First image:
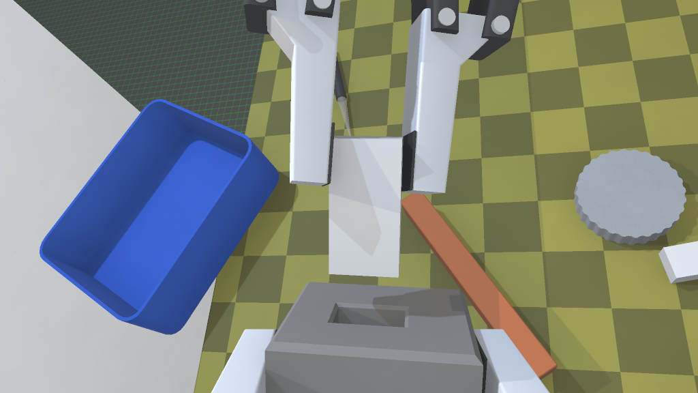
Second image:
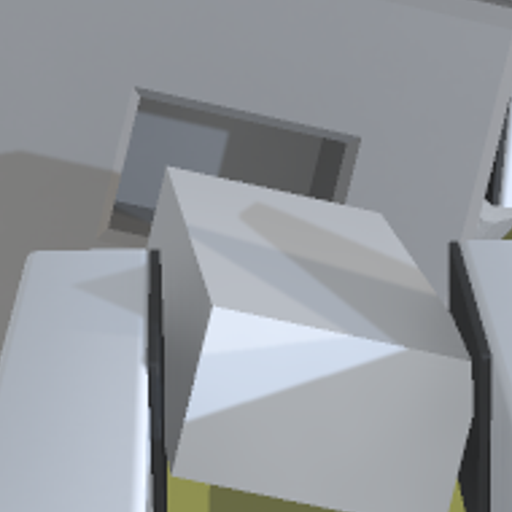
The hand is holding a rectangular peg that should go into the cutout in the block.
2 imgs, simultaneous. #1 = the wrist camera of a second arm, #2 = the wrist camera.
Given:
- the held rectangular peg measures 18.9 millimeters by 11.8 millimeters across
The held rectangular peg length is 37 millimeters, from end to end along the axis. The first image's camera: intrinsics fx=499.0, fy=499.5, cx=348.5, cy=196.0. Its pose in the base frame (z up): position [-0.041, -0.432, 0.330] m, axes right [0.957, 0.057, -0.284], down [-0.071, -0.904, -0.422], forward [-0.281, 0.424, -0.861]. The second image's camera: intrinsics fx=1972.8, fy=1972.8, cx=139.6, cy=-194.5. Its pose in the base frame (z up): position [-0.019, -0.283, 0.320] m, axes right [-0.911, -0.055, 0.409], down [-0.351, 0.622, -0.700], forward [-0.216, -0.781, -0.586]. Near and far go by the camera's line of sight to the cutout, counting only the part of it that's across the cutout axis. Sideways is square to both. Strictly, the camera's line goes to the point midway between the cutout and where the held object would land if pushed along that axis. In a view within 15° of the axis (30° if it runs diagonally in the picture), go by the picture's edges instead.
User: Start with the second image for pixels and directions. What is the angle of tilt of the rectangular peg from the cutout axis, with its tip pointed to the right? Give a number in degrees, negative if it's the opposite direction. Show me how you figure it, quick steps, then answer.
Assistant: Tip at [257, 256]
30 mm back along its center line: [312, 383]
If it were straight, that would be at [313, 383]
The difference has a component of 0.1 px to the left
At about 14.29 px/mm, that's 0.1 / 14.29 = 0.0 mm
Its rear end leans asin(0.0 / 30) = 0° that way
Final answer: 0
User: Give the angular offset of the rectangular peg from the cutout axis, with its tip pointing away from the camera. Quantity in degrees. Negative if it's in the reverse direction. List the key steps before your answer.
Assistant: If it were straight, the rectangular peg would be seen about 18° from end-on
It's seen about 18° from end-on
Its rear end leans 18 - 18 = 0°
Final answer: 0
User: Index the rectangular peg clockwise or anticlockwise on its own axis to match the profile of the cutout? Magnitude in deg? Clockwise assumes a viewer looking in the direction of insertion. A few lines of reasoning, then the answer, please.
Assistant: Across its tip, its midline runs from [150, 232] to [364, 279]
Matched to the cutout, that would run from [150, 232] to [364, 279]
So it's rolled about 0°
Final answer: 0 degrees
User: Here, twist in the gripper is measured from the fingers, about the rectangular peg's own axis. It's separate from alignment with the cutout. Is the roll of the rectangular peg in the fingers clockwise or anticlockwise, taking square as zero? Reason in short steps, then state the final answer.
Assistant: Across its tip, its midline runs from [150, 232] to [364, 279]
Square in the fingers, that would run from [147, 261] to [367, 250]
So it's rolled about 15° clockwise
Final answer: Clockwise
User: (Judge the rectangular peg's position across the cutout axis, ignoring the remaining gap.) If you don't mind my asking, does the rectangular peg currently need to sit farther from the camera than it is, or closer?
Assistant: closer
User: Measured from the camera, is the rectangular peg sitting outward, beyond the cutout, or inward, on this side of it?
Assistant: Outward
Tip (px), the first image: [365, 268]
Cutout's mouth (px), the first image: [369, 314]
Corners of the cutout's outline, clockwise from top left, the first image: [338, 303], [405, 307], [404, 325], [331, 321]
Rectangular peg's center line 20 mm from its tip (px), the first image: [366, 198]
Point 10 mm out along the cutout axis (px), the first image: [370, 280]
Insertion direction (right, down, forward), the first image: [-0.01, 0.98, 0.17]
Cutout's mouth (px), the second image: [229, 188]
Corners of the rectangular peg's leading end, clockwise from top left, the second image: [166, 165], [380, 213], [347, 345], [133, 299]
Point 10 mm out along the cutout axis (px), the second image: [242, 219]
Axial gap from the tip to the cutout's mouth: 12.4 mm
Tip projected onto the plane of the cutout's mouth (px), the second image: [239, 215]
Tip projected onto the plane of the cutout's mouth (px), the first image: [364, 310]
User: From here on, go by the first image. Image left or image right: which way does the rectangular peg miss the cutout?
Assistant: Image left
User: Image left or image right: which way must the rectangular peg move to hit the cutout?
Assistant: Image right
